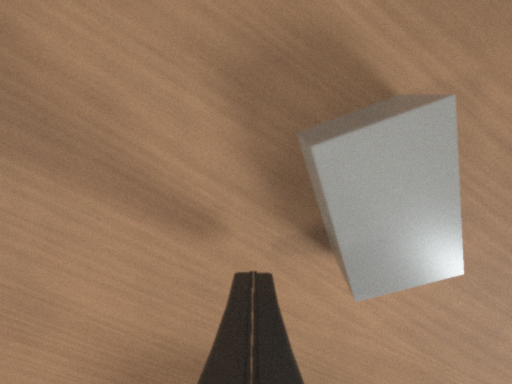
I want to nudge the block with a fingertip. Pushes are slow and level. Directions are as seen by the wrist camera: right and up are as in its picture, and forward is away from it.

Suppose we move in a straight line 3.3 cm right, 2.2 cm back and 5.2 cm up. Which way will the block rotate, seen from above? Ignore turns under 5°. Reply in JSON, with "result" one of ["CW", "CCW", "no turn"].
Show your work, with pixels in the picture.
The push goes from (253, 278) to (383, 100).
In the picture, it goes mostly up.
The center of mass is at (377, 200).
The push's line passes left of the center of mass.
Pushing up, left of the center of mass, turns it clockwise.
Answer: {"result": "CW"}
